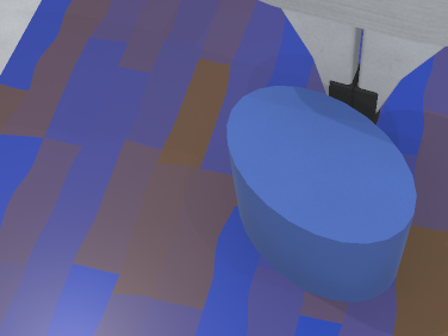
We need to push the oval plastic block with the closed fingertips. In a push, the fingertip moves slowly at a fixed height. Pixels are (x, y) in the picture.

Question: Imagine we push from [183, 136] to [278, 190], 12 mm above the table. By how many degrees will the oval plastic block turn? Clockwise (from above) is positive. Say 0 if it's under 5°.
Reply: 0
